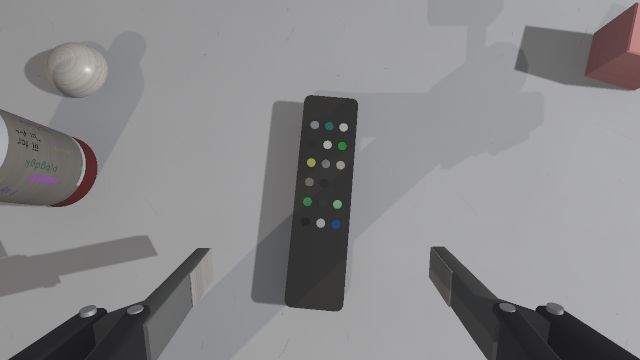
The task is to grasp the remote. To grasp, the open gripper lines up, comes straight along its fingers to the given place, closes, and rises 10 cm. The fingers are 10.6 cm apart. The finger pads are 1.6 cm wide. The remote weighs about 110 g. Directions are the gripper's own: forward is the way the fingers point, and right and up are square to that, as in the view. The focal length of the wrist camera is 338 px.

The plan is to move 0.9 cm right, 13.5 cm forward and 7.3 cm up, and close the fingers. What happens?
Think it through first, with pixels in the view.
Open fingertips: (267, 112) and (393, 111)
Their height above the table: 1.7 cm
Way in: clear.
The fingers overlap it by 0.5 cm from their tips.
Width at the pads: 4.6 cm
Once gripped, the pads press on it about 10° from head-on.
Weight: about 110 g
Center of mass: (322, 199)
The pads can hold that.
Answer: It's held firmly, and lifts cleanly.
